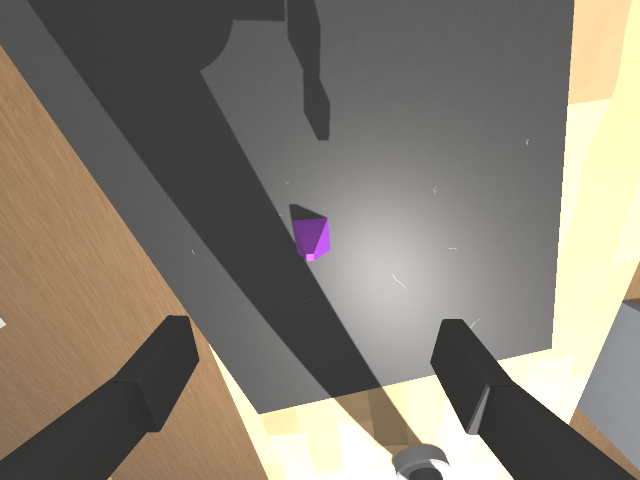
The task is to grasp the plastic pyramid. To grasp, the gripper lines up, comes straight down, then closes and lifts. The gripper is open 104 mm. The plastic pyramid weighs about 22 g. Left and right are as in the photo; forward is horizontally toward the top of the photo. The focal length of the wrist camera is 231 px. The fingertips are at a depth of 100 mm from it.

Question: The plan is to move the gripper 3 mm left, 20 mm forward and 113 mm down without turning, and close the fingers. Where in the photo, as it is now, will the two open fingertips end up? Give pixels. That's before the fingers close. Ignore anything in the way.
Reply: [252, 217] and [374, 219]

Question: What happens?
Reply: The fingers miss it, and close on air.

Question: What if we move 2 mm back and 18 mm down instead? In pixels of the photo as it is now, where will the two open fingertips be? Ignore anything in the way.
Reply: [214, 314] and [418, 317]

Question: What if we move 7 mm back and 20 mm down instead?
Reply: [217, 318] and [414, 321]

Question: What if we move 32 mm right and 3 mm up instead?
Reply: [268, 345] and [514, 348]

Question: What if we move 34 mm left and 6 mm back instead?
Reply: [121, 350] and [356, 353]
